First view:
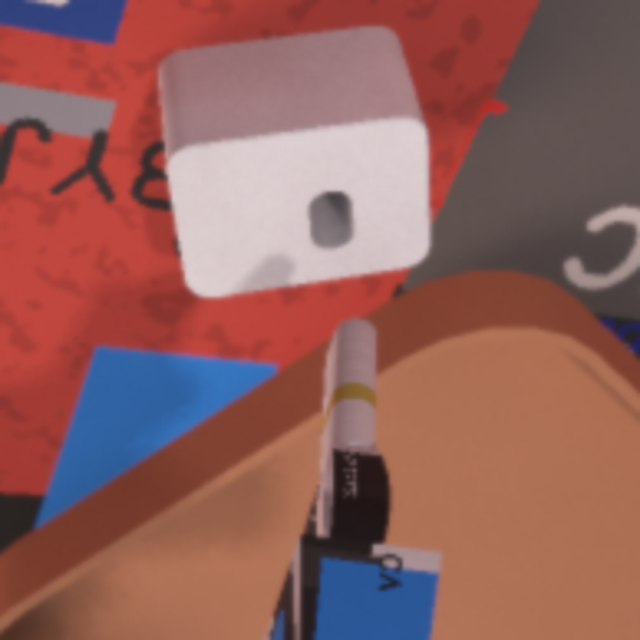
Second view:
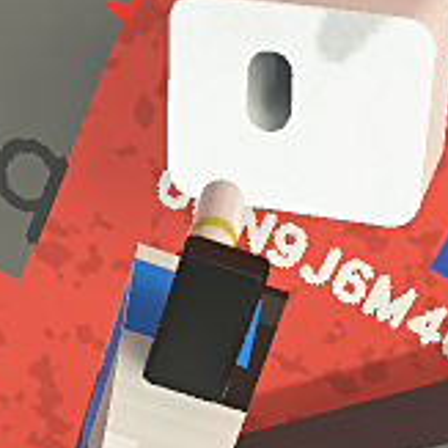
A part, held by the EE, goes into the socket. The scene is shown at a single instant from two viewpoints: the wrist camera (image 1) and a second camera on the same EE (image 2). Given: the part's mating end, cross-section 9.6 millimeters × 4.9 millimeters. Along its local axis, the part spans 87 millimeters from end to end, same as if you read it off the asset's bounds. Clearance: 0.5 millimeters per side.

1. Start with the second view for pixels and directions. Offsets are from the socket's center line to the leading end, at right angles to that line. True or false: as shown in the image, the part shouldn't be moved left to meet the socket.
False
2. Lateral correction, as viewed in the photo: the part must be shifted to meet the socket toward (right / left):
Left
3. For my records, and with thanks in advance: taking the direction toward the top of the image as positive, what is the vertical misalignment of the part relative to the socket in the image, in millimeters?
-5.3 mm
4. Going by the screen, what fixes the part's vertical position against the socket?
Bring it higher
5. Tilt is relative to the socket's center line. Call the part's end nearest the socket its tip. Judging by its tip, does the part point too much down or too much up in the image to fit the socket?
up
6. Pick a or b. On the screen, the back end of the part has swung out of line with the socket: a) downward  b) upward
a
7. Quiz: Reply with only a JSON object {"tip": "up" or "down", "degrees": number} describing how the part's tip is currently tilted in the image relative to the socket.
{"tip": "up", "degrees": 2}
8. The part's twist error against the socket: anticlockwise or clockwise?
The twist error is clockwise.
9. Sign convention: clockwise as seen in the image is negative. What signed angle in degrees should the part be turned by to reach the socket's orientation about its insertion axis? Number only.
16
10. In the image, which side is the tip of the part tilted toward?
Left
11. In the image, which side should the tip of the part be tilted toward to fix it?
Right
